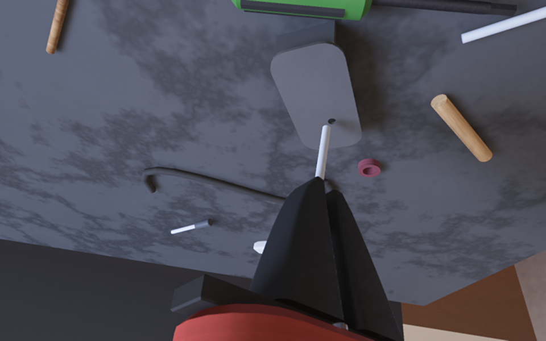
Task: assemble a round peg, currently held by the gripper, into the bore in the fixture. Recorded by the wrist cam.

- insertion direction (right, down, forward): [0.13, -0.81, 0.57]
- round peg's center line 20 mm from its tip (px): [322, 156]
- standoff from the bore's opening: 7 mm
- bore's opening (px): [332, 121]
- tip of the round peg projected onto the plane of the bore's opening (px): [327, 119]
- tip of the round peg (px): [326, 128]

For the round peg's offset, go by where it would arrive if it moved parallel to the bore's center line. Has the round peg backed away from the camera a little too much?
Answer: No

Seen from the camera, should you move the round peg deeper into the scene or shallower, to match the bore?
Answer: Deeper

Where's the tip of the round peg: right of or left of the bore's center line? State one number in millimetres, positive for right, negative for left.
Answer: -3

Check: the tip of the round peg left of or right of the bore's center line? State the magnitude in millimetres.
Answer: 3 mm left

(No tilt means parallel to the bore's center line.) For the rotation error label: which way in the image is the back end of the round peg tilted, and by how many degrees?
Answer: Left, 4°

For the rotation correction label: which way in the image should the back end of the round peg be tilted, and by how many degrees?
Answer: Right, 4°
